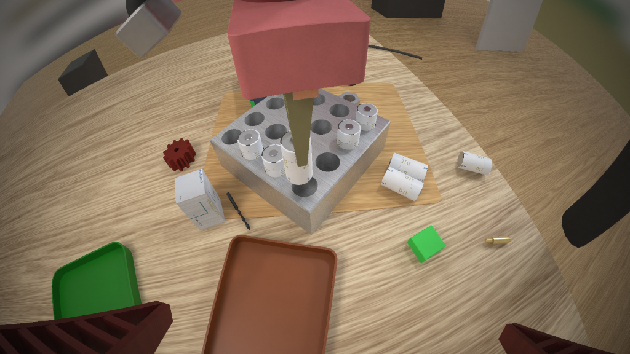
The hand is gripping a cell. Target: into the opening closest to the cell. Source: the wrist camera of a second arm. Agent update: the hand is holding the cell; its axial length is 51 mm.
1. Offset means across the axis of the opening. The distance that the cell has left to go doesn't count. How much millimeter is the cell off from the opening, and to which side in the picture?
4.0 mm to the left
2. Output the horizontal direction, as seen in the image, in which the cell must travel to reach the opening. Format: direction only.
right
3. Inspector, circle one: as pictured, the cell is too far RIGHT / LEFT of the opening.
Left
